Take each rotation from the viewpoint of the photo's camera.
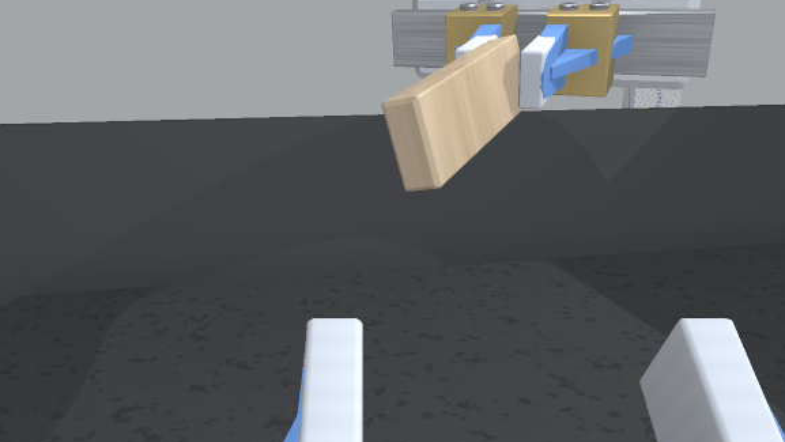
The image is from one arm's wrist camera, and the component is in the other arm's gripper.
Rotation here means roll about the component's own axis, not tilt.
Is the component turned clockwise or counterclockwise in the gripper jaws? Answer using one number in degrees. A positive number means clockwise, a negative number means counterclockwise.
-14
